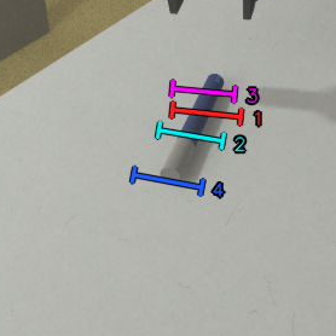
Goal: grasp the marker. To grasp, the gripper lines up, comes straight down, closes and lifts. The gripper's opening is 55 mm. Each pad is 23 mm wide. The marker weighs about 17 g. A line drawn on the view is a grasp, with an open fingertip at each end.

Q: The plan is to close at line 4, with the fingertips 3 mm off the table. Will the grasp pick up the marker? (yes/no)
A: yes
